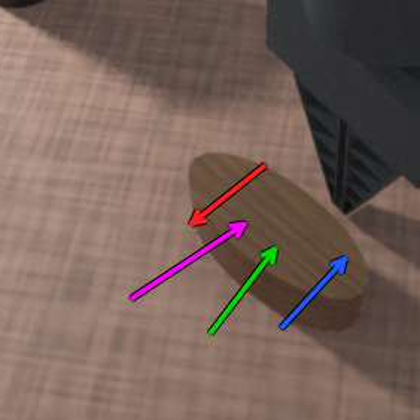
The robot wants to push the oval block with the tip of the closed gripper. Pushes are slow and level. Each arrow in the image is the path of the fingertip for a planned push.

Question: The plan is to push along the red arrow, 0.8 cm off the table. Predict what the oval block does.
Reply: It slides, and turns counterclockwise by about 40° (seen from above).
